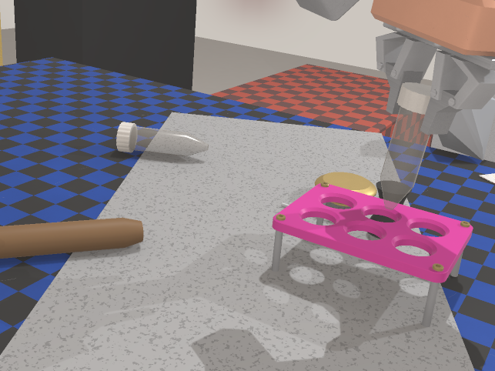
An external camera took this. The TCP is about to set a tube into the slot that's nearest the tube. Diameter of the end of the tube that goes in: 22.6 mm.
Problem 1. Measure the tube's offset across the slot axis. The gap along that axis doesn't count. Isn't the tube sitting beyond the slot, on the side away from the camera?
Yes
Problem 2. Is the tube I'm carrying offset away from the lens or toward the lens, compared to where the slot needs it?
It's offset away from the lens.
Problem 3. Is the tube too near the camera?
No
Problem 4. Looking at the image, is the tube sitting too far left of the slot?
No
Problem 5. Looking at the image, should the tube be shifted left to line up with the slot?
Yes
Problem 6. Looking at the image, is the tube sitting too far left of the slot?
No
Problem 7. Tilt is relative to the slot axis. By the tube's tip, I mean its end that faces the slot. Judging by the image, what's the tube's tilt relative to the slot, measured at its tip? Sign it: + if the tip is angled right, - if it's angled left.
-6°
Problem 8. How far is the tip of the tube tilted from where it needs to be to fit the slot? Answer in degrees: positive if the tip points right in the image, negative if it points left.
-6°
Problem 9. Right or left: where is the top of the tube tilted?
right
